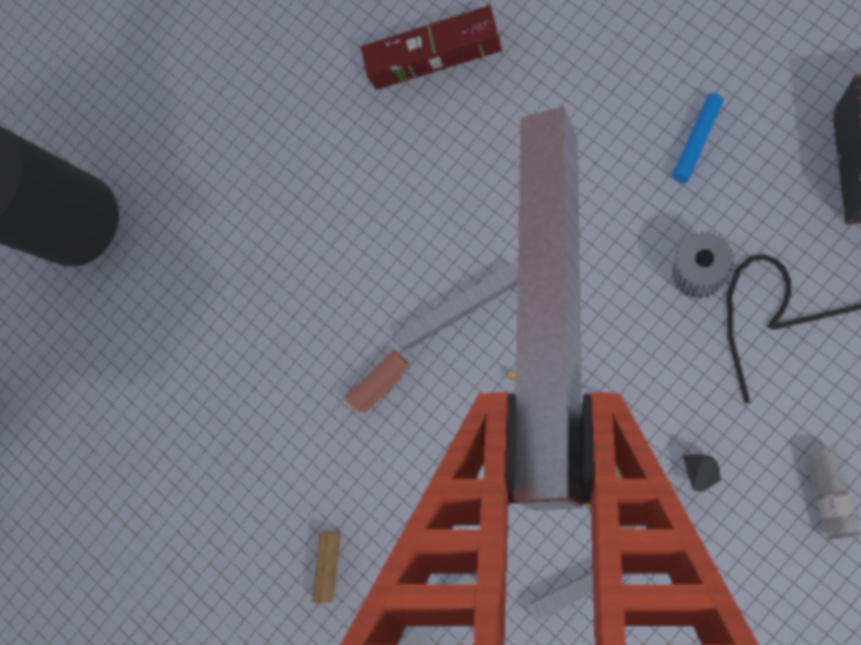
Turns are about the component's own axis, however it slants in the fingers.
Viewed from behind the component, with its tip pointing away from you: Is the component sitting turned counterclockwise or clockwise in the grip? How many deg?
Counterclockwise, 19°
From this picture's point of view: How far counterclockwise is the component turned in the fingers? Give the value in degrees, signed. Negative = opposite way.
19
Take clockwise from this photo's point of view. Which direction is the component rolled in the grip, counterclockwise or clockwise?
Counterclockwise
